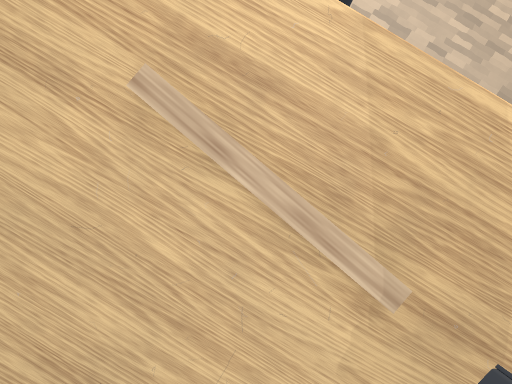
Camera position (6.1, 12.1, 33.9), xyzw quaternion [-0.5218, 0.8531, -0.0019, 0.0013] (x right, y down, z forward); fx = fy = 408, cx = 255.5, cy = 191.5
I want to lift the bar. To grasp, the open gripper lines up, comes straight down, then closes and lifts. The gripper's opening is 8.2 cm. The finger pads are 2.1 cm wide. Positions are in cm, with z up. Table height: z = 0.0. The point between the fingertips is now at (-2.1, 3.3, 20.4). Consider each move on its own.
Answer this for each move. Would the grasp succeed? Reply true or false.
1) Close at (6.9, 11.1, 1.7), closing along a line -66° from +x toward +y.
true
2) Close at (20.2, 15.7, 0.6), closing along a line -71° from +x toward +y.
false
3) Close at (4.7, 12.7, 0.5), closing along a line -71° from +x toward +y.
true
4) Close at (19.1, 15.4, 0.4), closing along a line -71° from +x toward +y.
true
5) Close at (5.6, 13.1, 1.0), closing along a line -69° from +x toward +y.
true
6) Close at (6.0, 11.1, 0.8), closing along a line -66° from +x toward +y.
true
